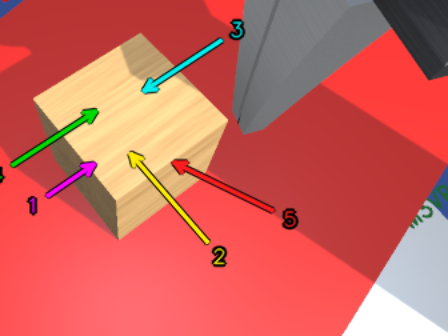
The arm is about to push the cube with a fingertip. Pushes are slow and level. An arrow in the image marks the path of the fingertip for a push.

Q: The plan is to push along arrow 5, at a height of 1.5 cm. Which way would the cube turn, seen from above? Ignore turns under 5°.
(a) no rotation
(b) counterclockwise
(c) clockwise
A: b
